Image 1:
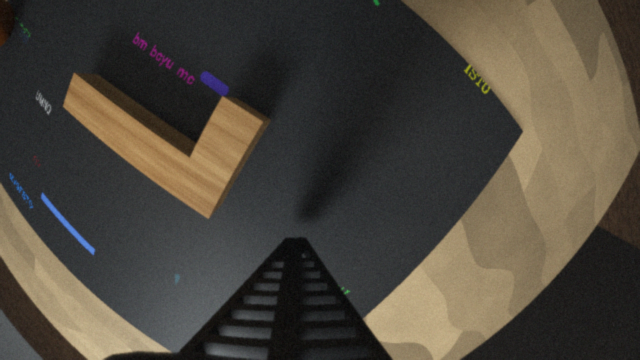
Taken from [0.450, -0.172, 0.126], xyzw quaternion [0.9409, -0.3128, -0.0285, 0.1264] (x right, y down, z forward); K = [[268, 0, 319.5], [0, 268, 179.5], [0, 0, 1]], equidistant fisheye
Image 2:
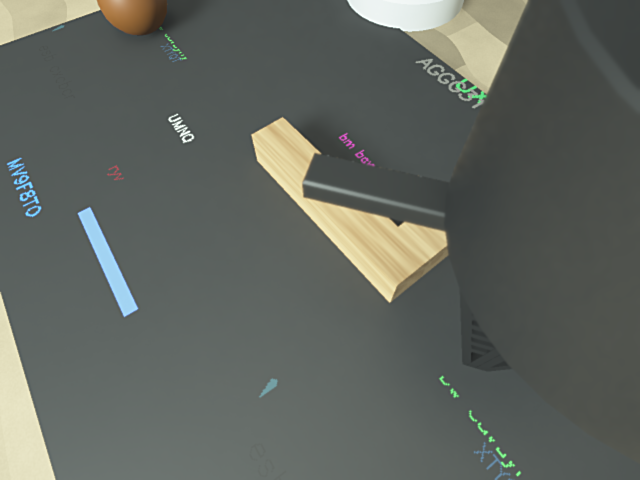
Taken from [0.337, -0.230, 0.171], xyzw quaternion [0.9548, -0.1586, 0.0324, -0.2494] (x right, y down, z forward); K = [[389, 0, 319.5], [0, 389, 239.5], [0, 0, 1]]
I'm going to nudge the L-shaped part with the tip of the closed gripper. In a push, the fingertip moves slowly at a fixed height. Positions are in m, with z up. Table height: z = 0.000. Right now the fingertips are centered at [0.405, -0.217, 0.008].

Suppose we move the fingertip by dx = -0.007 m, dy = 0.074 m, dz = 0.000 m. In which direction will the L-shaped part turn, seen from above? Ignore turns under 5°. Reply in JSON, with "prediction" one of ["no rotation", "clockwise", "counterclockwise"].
{"prediction": "counterclockwise"}

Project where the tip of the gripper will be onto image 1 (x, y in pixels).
[188, 131]
